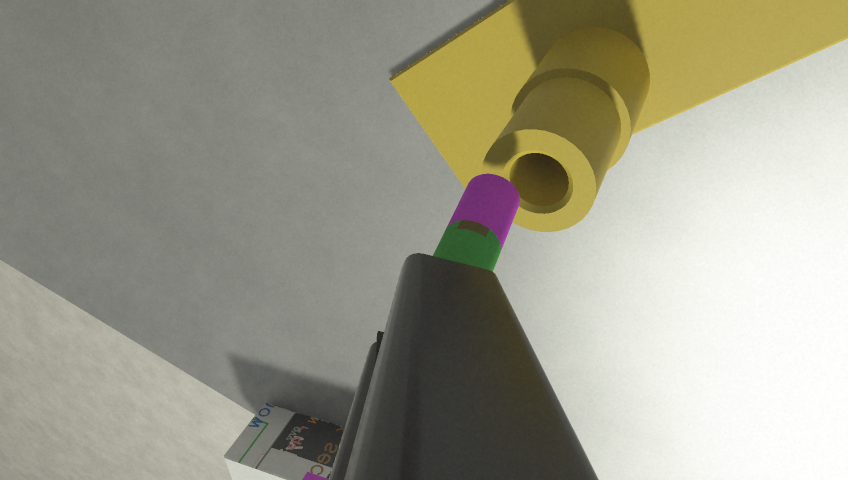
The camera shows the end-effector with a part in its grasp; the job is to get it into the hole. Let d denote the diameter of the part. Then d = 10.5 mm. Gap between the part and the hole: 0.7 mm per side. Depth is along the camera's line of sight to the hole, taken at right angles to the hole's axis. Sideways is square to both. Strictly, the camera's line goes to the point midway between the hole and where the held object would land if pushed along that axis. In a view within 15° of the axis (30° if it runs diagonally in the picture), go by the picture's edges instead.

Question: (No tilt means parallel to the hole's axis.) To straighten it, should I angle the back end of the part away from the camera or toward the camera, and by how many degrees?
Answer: Toward the camera, 5.4 degrees
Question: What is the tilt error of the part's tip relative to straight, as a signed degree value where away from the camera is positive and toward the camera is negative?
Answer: -5.4°
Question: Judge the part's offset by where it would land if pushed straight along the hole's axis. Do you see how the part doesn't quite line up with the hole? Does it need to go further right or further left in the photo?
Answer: It needs to go further right.
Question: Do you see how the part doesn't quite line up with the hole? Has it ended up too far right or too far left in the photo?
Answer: It's ended up too far left.
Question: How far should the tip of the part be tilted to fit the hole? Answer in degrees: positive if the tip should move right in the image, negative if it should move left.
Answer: +5.4°
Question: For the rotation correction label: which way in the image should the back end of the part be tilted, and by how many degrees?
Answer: Left, 5.4°
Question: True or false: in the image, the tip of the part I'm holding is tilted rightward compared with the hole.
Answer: False
